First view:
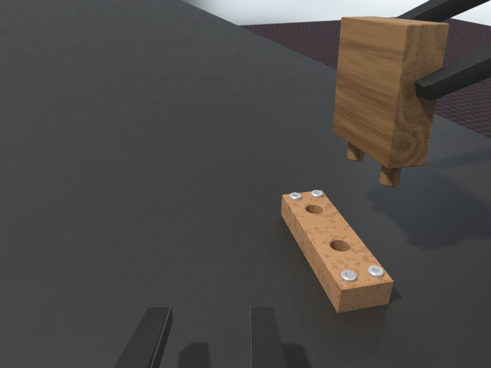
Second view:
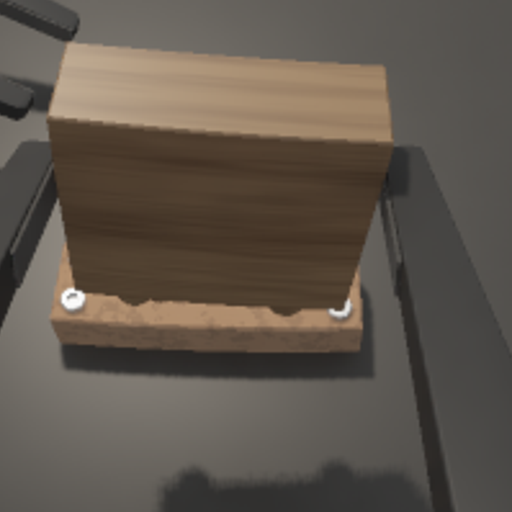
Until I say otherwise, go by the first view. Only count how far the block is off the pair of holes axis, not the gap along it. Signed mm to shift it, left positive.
16 mm
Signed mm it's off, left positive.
-16 mm
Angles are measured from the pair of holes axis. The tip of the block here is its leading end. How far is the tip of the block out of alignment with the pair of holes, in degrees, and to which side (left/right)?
3 degrees, right
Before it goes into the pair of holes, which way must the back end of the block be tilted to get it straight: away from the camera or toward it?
The back end must be tilted 5° toward the camera.
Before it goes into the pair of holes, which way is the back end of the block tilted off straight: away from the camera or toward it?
The back end is tilted 5° away from the camera.
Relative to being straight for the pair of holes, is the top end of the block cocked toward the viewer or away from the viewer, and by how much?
Away from the viewer, 5°
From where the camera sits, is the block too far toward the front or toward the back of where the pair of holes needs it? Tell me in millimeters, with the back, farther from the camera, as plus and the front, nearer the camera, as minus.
+8 mm
